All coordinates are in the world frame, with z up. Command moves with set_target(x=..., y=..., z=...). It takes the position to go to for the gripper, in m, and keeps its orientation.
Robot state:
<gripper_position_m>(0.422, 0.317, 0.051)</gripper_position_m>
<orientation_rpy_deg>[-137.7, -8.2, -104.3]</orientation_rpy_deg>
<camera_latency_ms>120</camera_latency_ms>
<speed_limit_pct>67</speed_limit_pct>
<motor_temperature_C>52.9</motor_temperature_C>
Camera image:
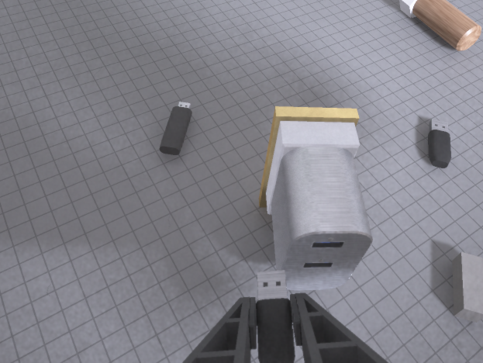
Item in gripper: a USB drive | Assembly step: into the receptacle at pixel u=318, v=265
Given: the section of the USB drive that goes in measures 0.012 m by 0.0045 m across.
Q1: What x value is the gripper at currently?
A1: 0.422
